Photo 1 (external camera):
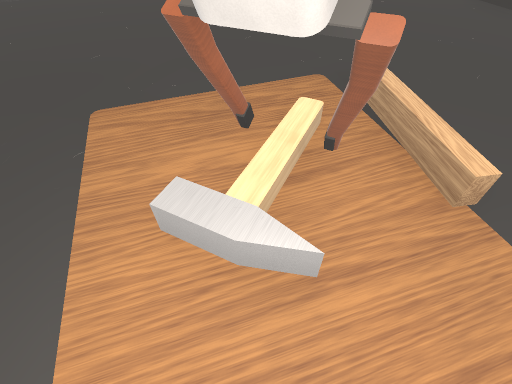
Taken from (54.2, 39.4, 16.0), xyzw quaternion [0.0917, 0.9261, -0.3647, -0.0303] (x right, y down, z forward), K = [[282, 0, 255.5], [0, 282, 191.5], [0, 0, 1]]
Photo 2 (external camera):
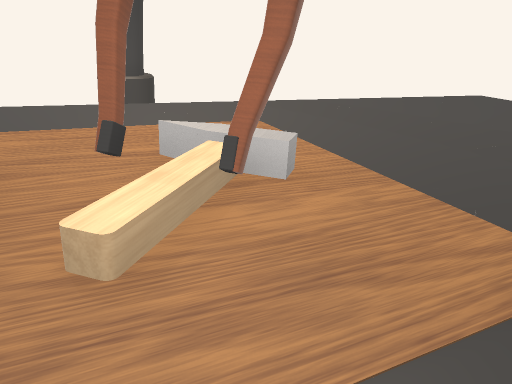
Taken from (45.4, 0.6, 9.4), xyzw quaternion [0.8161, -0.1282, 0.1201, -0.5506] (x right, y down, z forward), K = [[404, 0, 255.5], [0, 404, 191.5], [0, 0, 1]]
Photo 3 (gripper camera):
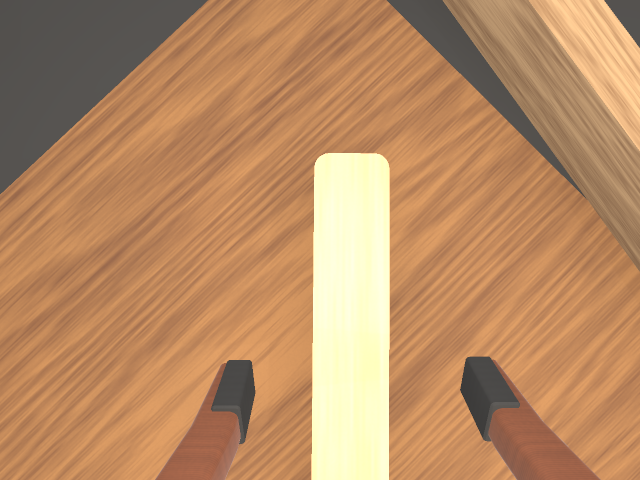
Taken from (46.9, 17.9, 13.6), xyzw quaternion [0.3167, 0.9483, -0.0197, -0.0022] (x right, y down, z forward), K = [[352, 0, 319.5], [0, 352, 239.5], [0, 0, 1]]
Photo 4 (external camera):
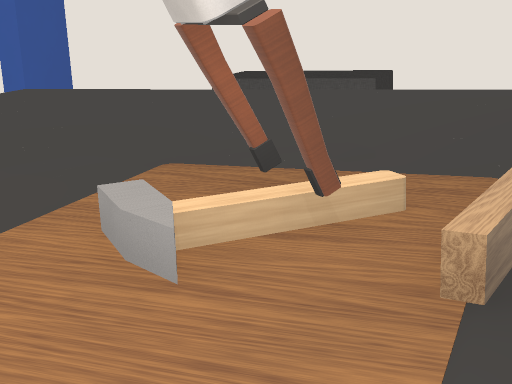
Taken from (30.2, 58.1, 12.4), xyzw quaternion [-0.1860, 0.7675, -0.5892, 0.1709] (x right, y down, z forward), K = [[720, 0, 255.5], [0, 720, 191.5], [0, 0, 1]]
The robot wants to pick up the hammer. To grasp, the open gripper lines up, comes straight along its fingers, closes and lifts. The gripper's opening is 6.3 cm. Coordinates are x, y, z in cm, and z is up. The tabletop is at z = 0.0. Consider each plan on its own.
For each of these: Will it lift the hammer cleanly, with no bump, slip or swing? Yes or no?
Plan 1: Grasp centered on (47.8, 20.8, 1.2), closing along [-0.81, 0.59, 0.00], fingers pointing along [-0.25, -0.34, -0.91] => No
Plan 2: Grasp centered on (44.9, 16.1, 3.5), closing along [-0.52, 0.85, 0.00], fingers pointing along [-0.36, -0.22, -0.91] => No
